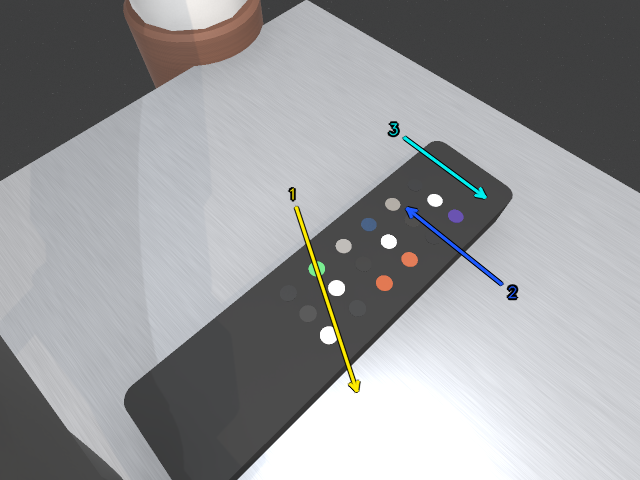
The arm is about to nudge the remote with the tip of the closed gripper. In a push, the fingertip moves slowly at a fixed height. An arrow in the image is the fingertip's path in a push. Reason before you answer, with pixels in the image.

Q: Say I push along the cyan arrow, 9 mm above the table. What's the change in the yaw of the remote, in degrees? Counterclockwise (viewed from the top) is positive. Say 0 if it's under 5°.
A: Center of mass: (342, 290)
Path: (404, 138) to (484, 196)
Looking along the push, its line passes 87 mm left of the center of mass.
Pushing on the left turns it clockwise.
Answer: -22
